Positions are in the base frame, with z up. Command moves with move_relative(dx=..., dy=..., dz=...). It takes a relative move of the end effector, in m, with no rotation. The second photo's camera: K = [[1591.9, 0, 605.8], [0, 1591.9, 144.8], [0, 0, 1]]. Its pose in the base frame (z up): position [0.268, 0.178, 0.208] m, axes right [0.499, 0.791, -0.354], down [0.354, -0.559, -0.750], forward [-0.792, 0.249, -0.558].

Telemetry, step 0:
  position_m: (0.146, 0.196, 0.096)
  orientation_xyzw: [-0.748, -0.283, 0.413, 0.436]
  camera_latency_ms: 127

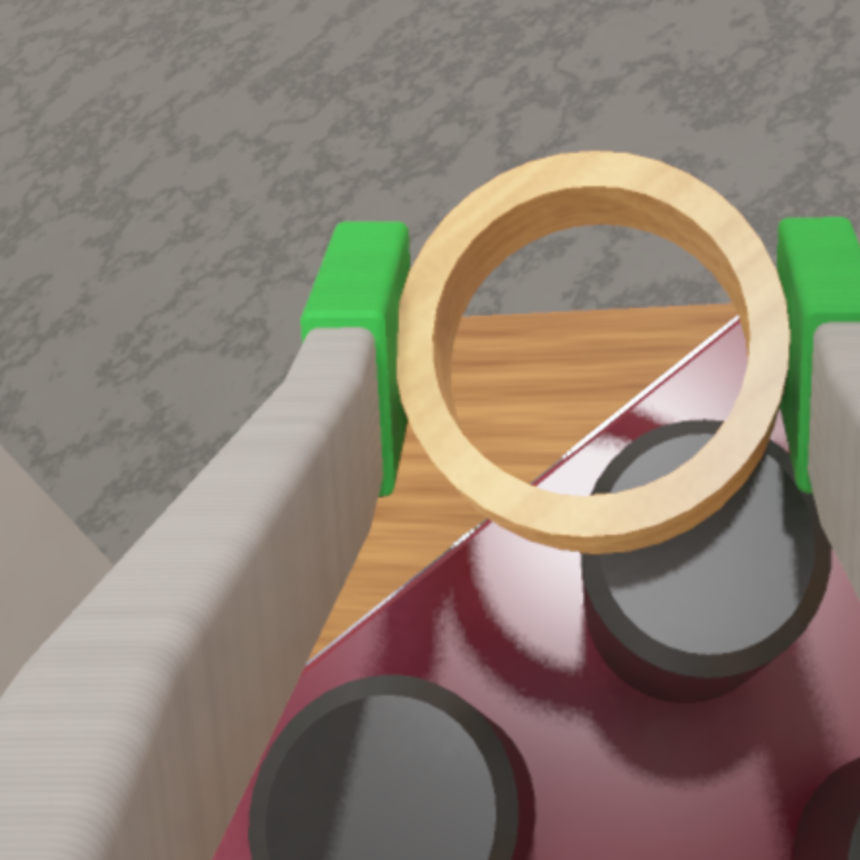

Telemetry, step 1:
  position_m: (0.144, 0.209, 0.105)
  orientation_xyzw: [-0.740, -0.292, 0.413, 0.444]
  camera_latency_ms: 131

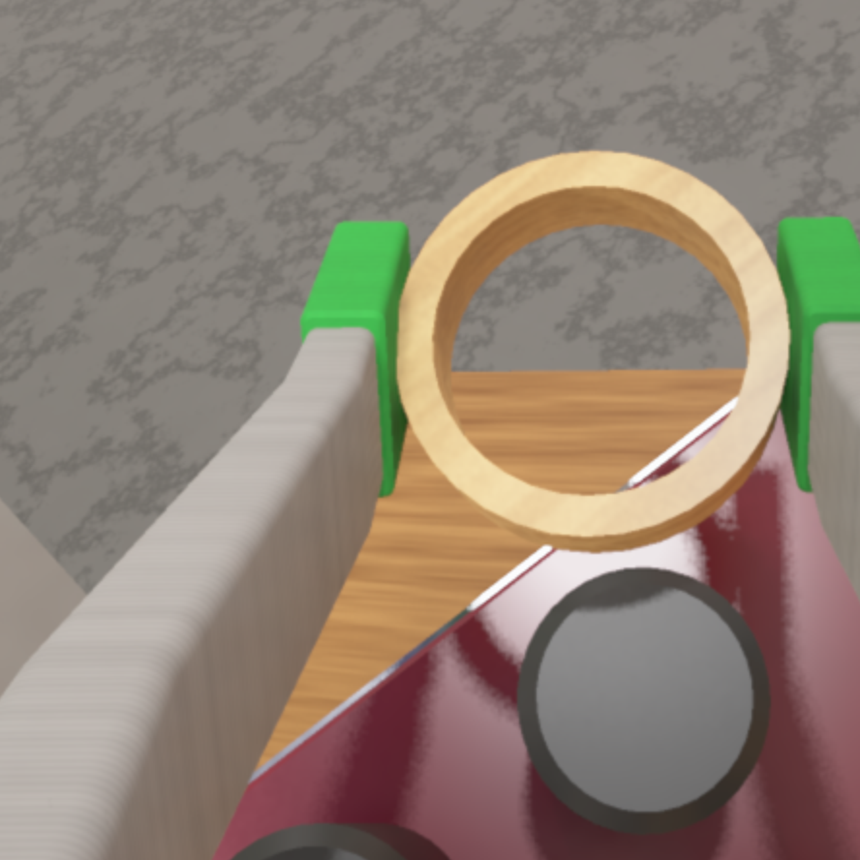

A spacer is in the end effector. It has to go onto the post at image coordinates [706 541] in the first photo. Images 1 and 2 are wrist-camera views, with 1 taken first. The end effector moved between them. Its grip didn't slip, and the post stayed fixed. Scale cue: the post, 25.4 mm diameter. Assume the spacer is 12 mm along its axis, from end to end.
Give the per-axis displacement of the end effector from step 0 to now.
(-0.002, 0.013, 0.009)
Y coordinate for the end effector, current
0.209 m
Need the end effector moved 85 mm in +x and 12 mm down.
move_relative(dx=0.085, dy=0.000, dz=-0.012)
